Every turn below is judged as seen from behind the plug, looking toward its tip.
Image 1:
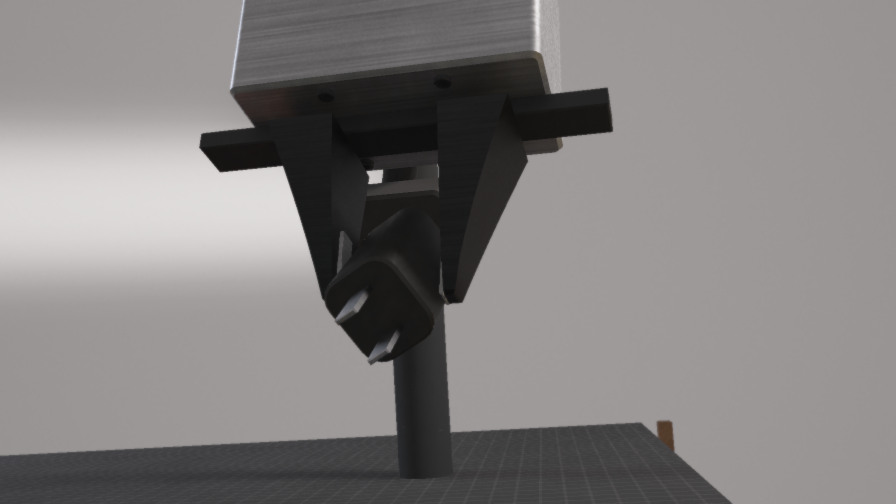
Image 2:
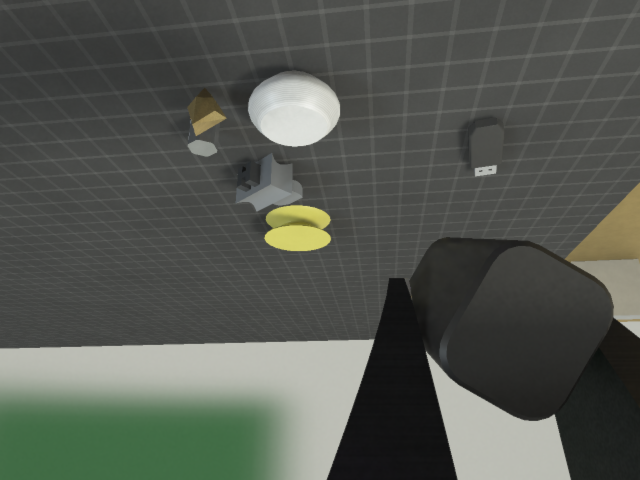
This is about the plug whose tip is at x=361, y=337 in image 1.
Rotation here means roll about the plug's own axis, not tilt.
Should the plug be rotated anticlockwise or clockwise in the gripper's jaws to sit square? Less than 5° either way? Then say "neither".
anticlockwise
